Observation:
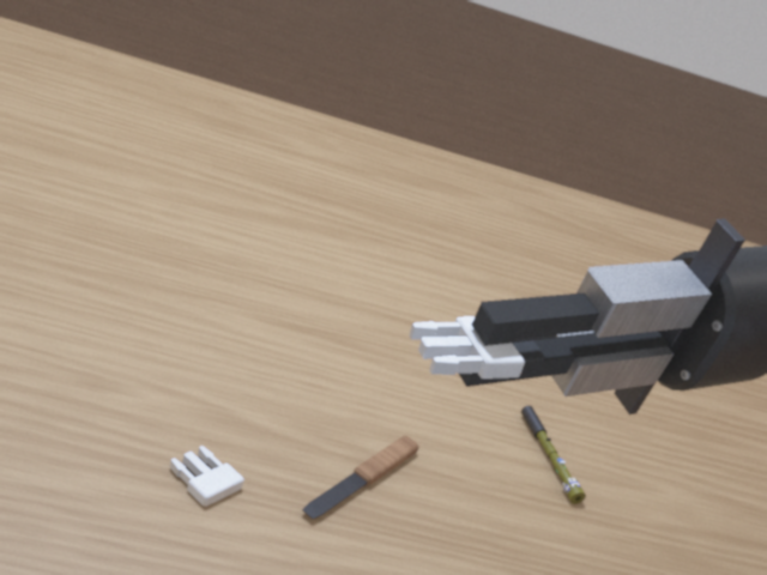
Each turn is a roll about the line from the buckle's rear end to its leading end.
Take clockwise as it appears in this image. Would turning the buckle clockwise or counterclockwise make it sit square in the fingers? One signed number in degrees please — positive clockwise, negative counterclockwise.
9
